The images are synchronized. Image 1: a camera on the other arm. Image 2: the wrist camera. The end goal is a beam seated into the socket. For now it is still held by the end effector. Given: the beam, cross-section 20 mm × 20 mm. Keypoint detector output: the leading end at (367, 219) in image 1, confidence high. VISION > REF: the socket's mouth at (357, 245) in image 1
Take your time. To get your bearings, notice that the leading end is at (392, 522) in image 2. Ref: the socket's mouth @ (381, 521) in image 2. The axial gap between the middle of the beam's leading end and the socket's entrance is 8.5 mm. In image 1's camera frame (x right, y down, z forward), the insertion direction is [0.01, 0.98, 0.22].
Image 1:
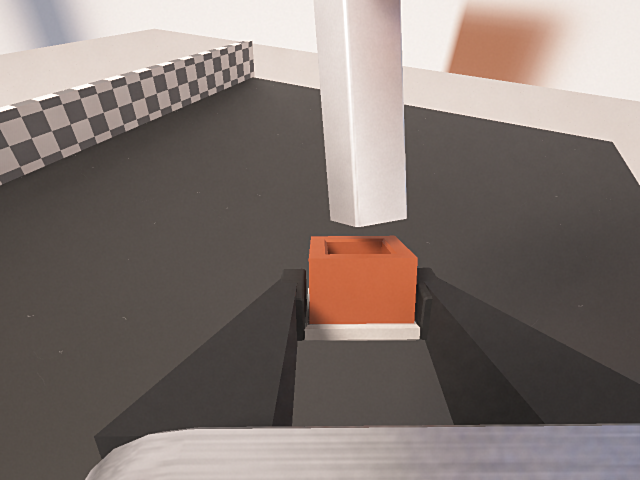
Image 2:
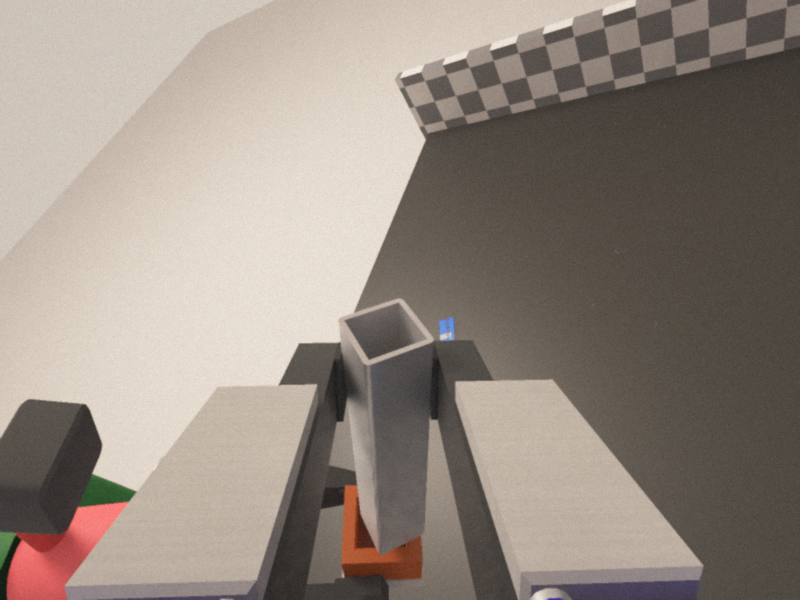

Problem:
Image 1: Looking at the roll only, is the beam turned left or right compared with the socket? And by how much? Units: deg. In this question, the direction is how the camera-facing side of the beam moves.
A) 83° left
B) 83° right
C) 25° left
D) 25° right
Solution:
D

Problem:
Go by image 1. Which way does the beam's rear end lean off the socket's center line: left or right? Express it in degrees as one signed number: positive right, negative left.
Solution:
-4

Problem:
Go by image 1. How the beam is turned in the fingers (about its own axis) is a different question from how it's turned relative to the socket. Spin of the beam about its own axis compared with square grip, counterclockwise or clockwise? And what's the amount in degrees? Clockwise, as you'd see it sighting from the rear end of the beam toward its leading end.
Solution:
25° counterclockwise

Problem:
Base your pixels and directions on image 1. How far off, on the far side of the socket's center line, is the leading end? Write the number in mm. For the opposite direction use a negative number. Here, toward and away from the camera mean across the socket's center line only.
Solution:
4.8

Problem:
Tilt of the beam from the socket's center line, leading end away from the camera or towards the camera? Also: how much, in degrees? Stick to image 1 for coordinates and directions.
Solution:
1° away

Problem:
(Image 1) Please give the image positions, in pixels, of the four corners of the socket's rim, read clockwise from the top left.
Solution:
(326, 239), (382, 239), (393, 252), (328, 253)

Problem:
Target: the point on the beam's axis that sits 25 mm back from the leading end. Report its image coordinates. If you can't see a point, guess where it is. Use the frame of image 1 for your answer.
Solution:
(363, 145)

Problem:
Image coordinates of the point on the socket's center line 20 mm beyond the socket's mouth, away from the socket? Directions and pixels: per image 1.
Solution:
(358, 186)

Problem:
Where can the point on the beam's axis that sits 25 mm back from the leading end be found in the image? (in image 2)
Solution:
(390, 489)

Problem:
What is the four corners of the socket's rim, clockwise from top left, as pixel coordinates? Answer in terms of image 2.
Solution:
(358, 498), (405, 496), (407, 545), (356, 547)

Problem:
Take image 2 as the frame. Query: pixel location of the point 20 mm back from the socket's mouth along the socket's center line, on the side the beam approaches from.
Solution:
(380, 500)

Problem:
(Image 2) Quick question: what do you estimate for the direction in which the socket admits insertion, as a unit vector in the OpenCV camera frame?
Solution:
[0.00, 0.72, 0.70]

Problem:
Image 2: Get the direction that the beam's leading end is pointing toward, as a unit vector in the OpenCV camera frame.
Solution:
[0.01, 0.77, 0.64]

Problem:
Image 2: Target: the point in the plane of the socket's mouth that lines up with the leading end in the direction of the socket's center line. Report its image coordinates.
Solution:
(392, 530)

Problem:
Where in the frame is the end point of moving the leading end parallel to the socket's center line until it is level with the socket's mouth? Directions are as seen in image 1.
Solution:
(366, 242)

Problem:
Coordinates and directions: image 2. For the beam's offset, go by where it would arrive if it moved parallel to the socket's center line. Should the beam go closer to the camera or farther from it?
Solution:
Farther

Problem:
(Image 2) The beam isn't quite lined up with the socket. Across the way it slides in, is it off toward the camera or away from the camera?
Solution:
toward

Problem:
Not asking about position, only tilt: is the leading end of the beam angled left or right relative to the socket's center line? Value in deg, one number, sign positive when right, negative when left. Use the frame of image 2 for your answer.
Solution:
0

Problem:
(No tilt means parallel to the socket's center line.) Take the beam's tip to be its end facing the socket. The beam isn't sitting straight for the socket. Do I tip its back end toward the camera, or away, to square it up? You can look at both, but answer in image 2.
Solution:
Toward

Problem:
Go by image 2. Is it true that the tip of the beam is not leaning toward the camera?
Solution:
No
